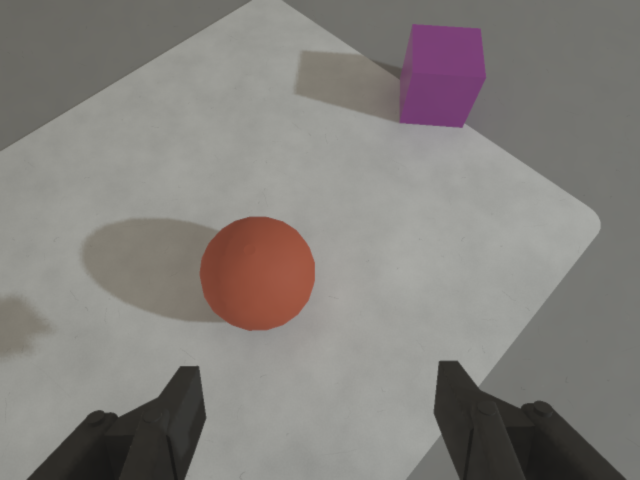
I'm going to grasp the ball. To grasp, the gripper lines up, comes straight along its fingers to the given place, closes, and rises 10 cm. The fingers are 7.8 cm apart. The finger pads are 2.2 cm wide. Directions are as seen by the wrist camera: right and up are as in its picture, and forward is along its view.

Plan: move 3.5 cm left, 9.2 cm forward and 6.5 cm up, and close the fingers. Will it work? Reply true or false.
false

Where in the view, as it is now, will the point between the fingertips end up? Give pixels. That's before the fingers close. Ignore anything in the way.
[257, 214]

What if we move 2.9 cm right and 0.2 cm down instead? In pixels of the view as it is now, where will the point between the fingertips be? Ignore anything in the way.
[406, 396]

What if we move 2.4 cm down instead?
[319, 462]

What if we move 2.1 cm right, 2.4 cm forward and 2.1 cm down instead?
[373, 420]
